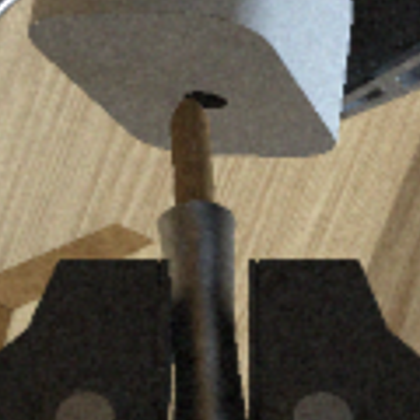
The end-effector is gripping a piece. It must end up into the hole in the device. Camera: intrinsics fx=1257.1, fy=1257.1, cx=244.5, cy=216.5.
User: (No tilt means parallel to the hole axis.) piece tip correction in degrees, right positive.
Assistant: 10.0
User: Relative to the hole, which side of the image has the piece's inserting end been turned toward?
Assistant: Left
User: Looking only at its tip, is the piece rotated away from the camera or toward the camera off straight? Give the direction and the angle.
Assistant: Away from the camera, 19.1°
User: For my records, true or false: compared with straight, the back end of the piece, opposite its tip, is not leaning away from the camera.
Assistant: True
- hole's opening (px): [205, 100]
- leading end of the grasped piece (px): [188, 104]
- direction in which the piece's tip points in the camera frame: [-0.08, -0.83, 0.55]
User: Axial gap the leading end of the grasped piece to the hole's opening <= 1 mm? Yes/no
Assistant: yes
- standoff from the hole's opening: 0.4 mm
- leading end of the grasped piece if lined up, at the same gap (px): [204, 104]
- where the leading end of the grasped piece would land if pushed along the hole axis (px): [189, 100]
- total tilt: 21.5°
